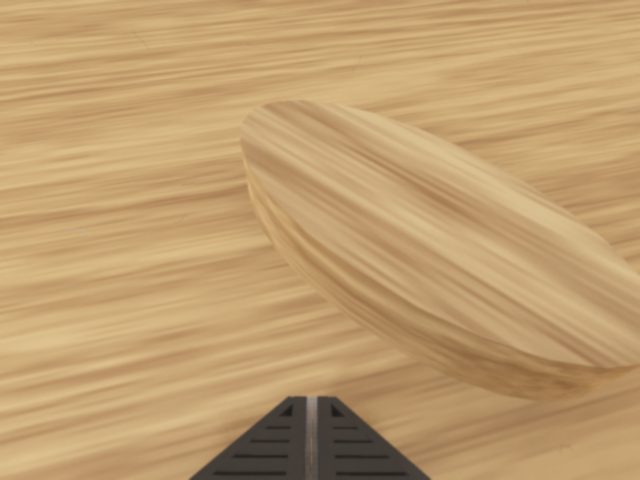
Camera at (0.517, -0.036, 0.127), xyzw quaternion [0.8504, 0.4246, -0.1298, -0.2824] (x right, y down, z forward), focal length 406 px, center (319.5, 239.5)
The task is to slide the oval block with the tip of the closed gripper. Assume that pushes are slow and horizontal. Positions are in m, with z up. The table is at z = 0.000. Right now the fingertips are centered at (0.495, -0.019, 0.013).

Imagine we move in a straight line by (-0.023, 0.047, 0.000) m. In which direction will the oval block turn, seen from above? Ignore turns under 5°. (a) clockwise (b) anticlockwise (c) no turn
c

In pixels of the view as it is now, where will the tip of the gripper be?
(385, 261)

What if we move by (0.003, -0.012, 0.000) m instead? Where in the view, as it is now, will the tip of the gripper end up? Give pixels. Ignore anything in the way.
(280, 445)
